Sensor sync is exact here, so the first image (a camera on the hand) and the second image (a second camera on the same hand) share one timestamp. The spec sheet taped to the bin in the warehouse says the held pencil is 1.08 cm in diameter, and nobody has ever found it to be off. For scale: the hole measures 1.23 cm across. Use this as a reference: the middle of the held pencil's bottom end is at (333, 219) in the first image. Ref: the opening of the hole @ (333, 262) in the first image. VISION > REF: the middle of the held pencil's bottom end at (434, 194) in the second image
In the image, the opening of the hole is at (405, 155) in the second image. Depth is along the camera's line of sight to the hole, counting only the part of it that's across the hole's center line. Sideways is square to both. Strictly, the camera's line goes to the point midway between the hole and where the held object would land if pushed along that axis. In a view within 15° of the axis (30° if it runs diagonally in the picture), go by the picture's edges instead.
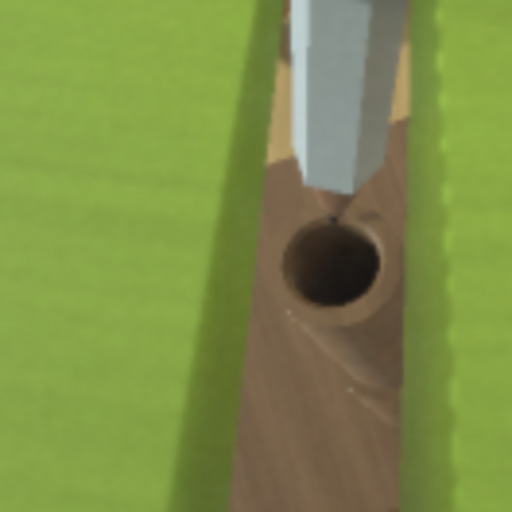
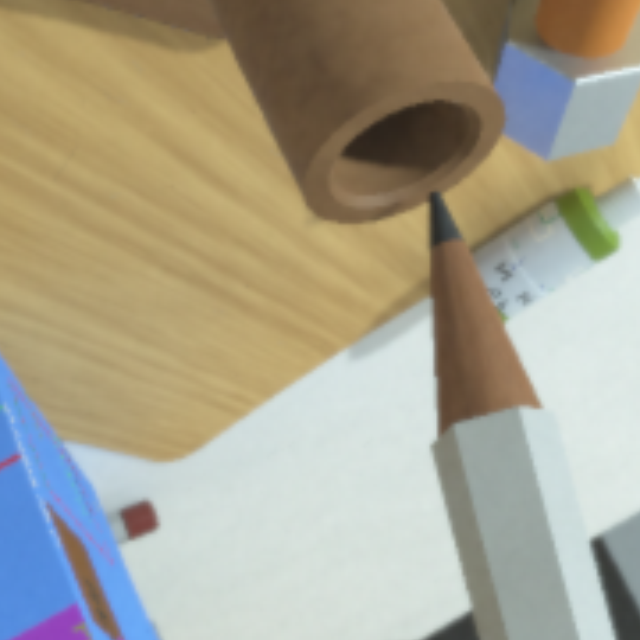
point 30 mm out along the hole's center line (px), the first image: (277, 186)
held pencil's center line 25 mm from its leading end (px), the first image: (338, 148)
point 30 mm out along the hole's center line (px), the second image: (563, 447)
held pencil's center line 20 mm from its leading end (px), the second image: (484, 397)
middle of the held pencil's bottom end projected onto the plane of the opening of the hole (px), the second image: (427, 182)
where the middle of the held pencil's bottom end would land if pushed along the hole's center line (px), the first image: (335, 222)
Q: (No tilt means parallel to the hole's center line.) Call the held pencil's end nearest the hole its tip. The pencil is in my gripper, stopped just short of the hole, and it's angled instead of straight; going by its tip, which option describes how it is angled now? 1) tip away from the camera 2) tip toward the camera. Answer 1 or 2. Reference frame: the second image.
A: 2
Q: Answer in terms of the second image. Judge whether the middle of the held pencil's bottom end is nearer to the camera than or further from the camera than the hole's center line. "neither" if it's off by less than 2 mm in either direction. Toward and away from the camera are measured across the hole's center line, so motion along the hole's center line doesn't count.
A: further
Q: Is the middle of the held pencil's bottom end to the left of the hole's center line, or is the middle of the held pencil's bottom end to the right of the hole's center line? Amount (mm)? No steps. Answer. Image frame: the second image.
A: 1 mm right
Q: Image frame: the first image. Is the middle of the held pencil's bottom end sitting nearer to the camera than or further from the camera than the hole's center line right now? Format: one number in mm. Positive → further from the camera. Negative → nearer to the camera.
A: 5
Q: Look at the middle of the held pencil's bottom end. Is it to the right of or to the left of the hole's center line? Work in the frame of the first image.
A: right
